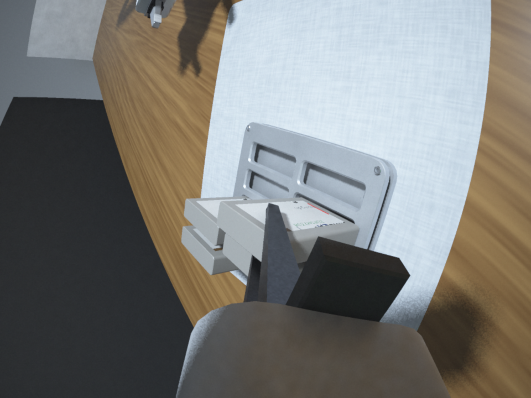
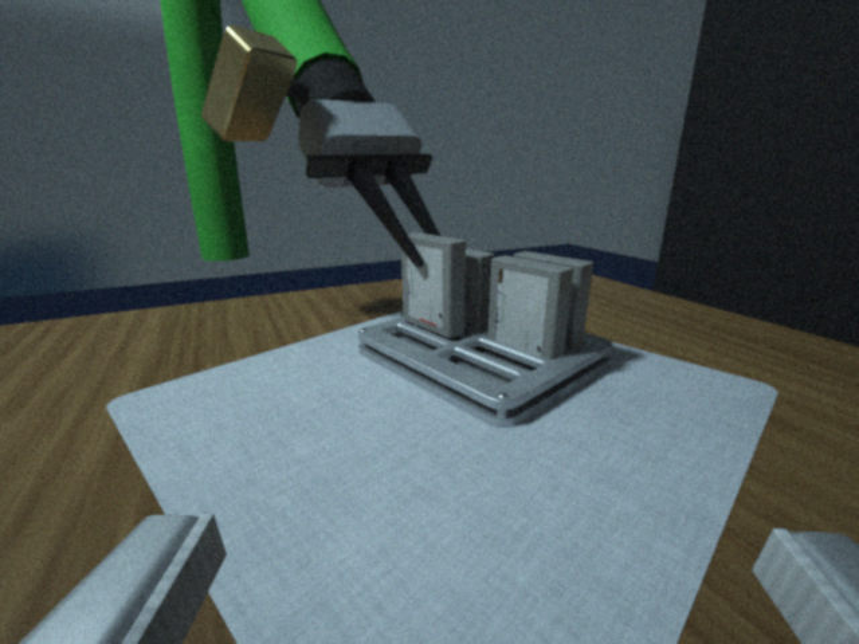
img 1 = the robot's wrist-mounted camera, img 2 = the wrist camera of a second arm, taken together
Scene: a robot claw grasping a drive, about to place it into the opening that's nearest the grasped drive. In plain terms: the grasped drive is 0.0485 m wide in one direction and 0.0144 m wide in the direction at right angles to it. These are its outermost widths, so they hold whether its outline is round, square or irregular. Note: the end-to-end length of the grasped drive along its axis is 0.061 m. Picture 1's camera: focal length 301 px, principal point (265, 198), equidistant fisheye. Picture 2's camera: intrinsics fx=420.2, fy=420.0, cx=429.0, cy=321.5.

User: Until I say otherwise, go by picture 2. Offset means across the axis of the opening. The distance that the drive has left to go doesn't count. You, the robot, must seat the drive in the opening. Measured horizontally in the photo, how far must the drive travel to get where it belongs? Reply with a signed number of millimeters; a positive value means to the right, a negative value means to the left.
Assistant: +3.0 mm
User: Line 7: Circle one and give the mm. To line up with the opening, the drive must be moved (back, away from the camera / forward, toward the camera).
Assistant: Forward, toward the camera, 3.8 mm
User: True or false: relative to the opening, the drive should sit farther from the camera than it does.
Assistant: False
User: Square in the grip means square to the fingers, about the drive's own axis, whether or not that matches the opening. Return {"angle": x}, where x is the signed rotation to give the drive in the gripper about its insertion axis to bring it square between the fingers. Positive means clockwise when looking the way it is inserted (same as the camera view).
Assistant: {"angle": 8}
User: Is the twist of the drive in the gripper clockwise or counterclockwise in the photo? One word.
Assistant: counterclockwise
